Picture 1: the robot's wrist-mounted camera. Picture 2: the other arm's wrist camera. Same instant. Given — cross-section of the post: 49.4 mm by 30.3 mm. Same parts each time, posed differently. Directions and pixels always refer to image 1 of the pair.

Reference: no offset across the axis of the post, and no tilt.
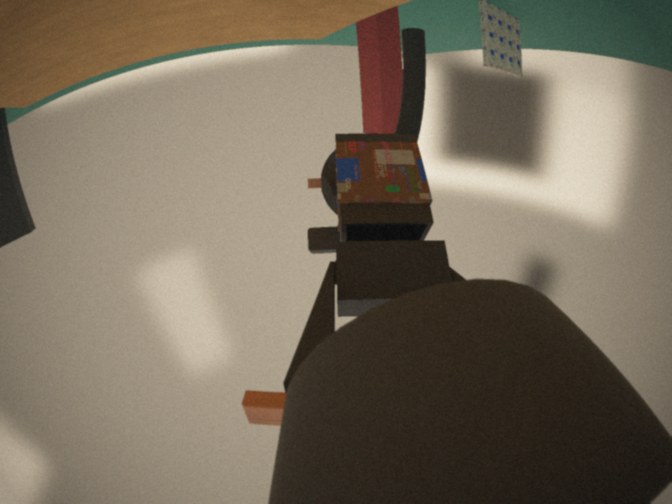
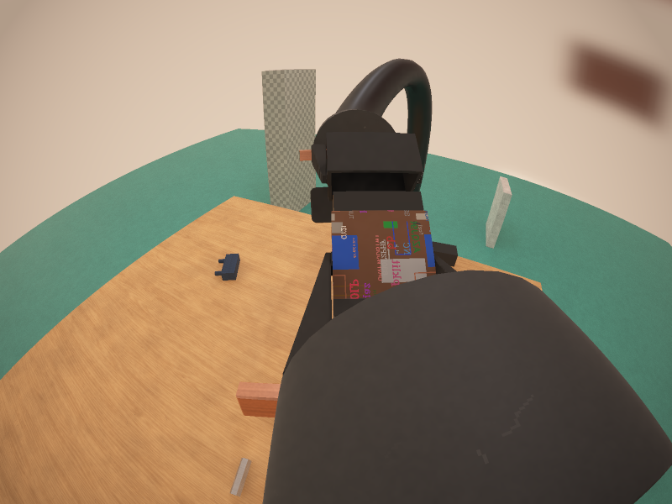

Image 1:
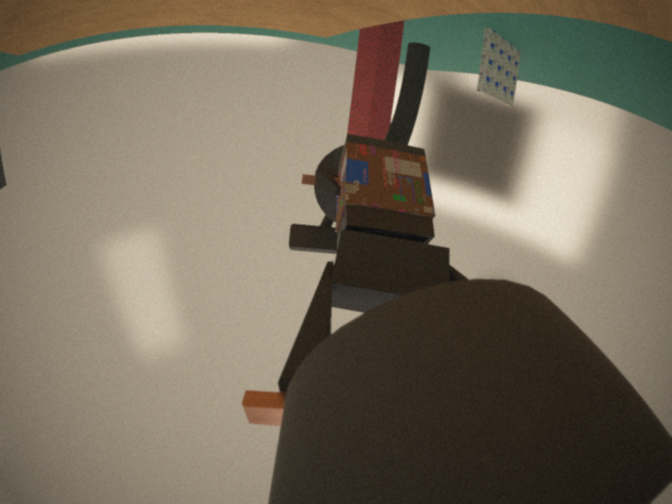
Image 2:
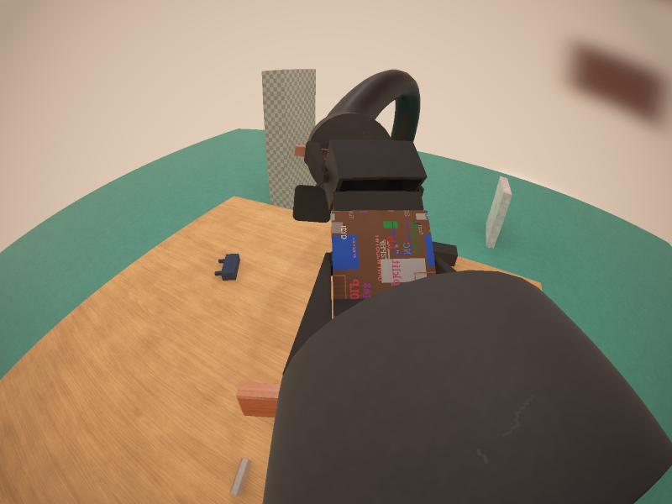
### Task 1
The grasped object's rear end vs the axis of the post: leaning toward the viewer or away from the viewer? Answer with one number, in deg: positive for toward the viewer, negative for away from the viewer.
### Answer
5
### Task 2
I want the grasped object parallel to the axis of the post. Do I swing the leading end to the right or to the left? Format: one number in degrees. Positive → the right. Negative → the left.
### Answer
-7
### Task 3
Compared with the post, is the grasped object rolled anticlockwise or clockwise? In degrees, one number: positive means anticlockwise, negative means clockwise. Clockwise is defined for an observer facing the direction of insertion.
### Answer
10
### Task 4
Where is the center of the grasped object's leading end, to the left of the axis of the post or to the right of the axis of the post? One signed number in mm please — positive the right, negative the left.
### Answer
3.6
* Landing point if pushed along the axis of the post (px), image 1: (390, 241)

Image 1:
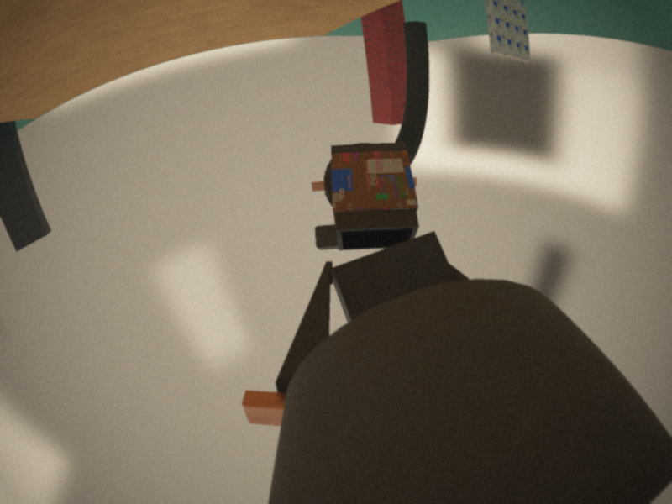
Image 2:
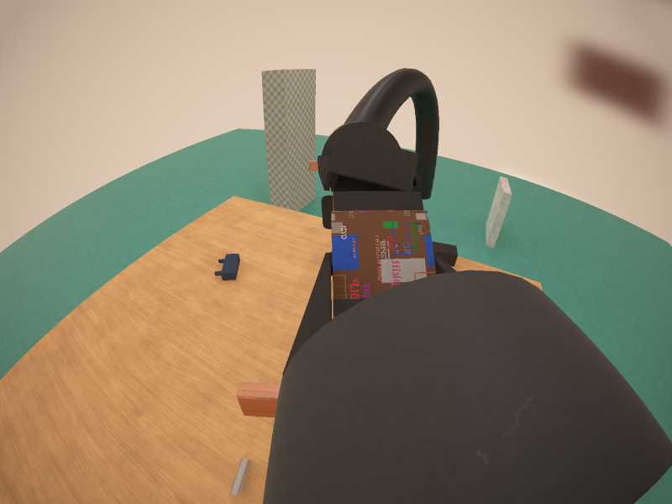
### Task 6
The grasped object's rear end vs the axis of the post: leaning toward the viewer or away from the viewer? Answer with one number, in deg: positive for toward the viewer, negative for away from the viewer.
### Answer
-11
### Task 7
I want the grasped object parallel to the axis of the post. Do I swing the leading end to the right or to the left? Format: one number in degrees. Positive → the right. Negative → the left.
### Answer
17
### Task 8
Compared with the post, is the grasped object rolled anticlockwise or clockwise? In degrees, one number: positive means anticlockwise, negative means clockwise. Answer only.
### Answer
-3
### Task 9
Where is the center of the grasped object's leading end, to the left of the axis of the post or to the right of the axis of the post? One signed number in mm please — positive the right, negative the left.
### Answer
1.0
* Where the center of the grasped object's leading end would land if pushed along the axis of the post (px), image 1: (376, 225)

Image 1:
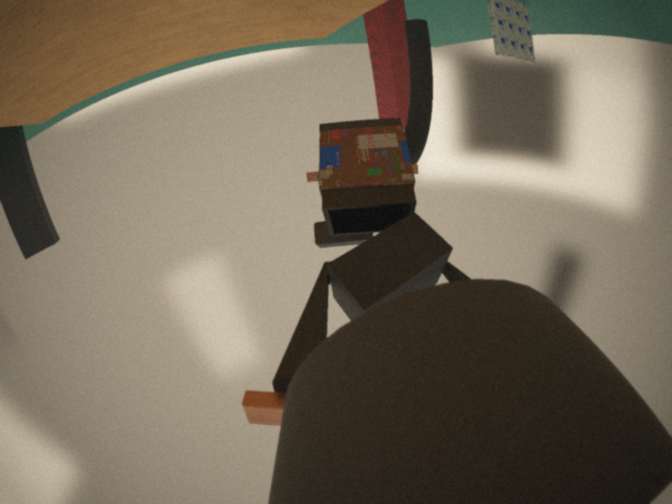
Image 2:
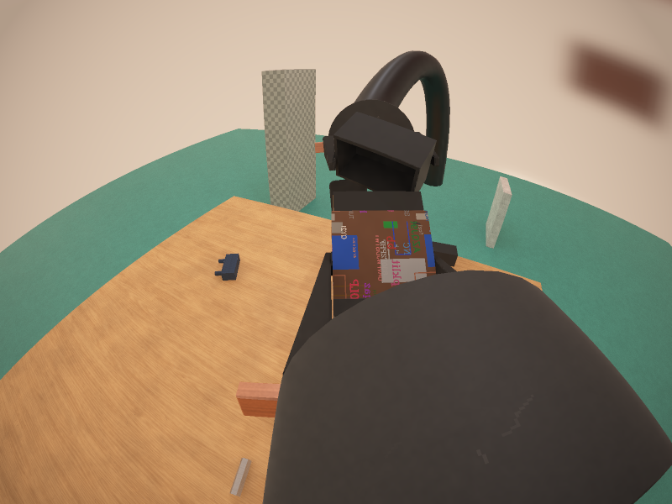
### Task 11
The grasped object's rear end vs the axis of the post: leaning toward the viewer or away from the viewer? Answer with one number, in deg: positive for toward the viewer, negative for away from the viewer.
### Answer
7
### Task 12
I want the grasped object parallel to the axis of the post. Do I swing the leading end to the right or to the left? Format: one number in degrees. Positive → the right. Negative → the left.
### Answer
34
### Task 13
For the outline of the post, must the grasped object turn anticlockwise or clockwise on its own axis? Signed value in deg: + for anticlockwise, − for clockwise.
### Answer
6
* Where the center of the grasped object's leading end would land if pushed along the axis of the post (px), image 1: (370, 225)

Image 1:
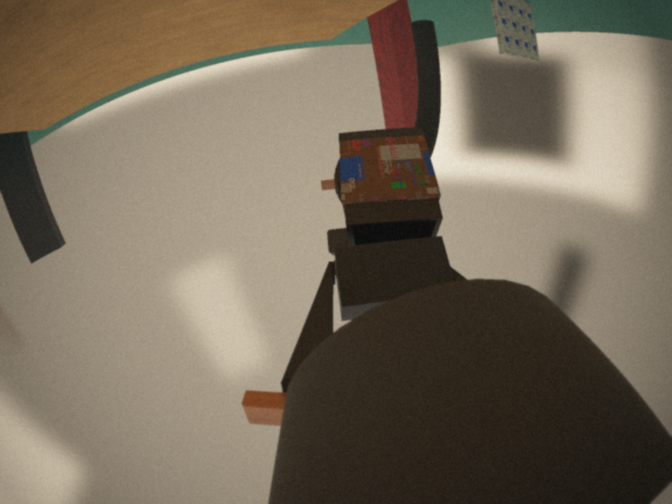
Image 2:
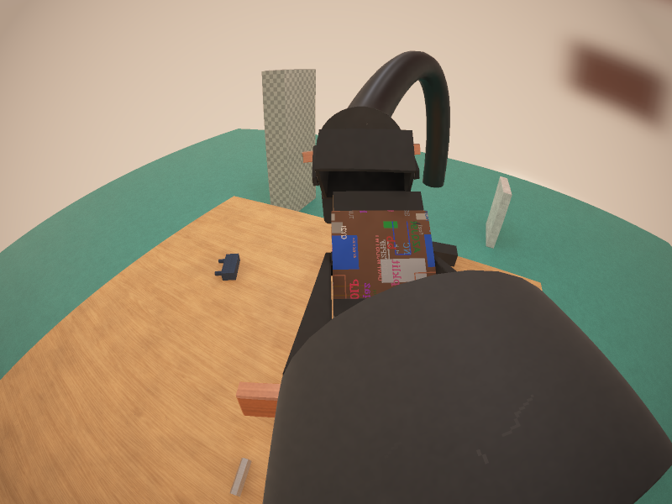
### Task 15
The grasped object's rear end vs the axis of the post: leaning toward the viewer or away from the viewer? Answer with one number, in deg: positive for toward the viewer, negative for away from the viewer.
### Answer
-2
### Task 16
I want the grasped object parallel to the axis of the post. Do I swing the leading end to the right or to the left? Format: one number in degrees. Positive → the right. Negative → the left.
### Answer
6
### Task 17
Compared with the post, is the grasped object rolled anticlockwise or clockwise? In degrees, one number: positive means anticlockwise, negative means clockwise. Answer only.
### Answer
-7
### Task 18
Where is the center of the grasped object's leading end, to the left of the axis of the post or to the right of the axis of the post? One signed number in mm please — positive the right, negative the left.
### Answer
-5.9
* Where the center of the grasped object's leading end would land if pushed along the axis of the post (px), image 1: (383, 240)

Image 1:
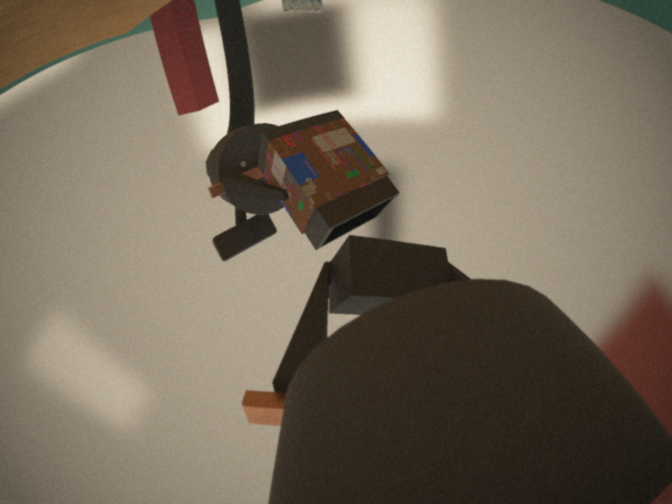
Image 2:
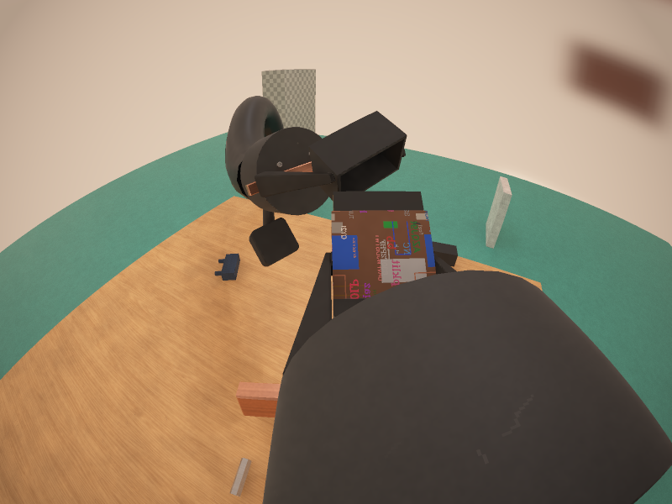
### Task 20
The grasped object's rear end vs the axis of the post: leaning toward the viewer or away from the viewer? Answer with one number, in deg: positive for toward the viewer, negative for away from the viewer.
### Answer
24
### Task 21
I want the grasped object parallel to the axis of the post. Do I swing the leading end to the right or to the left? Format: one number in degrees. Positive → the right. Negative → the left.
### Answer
-26
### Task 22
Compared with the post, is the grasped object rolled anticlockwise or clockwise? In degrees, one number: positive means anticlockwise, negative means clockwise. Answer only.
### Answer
-1
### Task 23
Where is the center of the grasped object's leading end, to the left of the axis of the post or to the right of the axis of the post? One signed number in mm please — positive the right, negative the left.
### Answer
2.3
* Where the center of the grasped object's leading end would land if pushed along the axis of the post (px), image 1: (361, 218)
